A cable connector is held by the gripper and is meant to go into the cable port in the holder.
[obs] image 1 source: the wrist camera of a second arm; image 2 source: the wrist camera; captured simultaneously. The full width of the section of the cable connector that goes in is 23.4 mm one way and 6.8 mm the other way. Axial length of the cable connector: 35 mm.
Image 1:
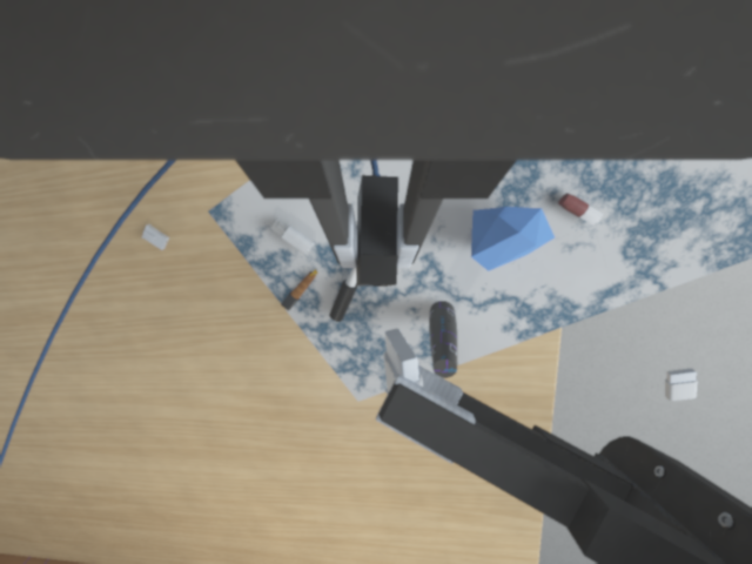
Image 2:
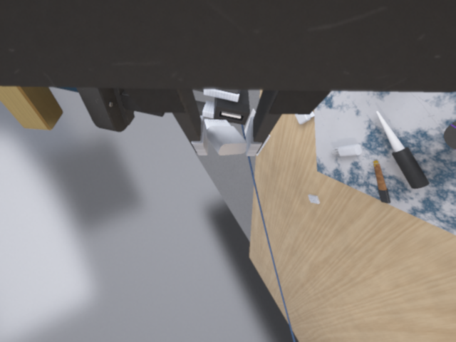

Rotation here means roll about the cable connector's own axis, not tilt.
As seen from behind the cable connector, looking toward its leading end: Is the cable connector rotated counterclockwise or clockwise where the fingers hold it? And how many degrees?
clockwise, 21.2°
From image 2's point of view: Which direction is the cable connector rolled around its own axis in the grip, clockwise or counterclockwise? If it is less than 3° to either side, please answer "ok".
clockwise
